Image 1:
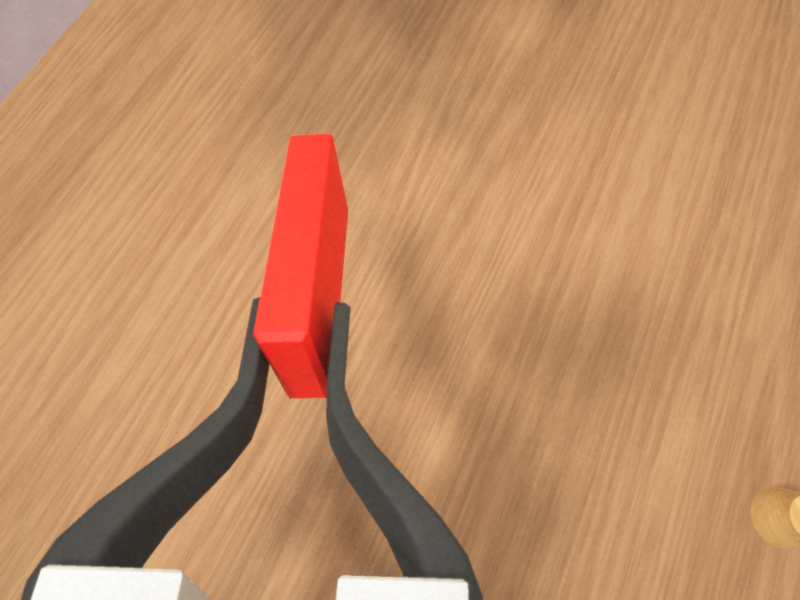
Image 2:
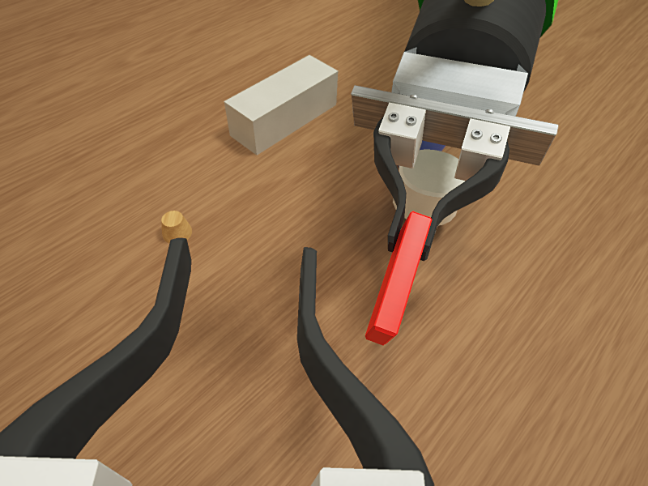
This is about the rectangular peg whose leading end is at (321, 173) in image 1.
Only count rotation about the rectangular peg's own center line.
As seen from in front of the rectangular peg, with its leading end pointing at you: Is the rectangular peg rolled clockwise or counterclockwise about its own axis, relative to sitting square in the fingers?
Clockwise
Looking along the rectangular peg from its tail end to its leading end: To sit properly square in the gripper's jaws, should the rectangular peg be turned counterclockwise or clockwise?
Clockwise
